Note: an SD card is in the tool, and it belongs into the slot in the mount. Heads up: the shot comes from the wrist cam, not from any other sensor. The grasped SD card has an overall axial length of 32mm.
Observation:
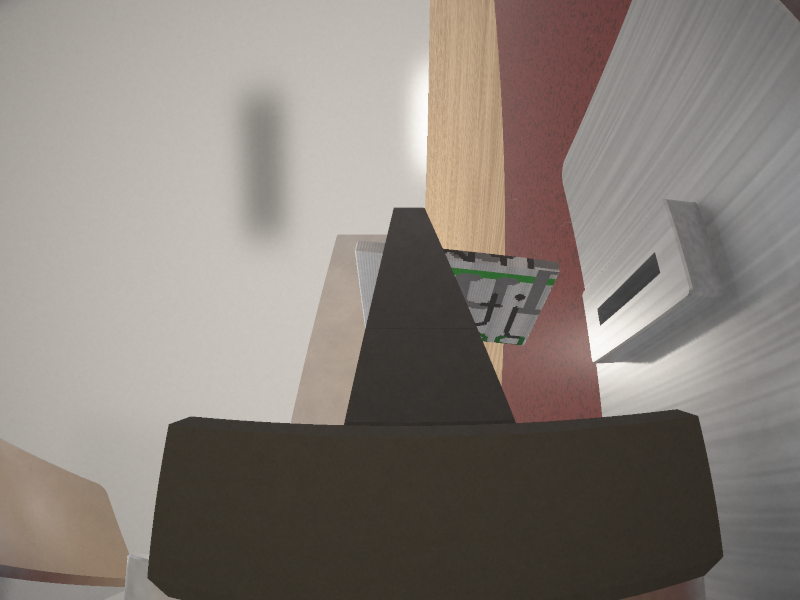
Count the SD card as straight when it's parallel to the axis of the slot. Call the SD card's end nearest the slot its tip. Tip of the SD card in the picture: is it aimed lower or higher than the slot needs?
lower
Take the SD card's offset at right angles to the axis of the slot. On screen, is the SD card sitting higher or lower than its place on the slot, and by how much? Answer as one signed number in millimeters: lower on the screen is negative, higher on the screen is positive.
-2.8 mm
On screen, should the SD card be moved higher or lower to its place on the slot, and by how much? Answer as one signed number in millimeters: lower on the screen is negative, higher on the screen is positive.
+2.8 mm
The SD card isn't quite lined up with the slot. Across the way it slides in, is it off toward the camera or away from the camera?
toward
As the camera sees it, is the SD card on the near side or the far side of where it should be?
the near side
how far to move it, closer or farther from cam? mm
farther, 1.2 mm
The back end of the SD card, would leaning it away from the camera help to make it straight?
No
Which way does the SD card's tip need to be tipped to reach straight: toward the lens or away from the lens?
Away from the lens, by 4°.
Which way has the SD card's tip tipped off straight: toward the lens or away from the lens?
Toward the lens, by 4°.
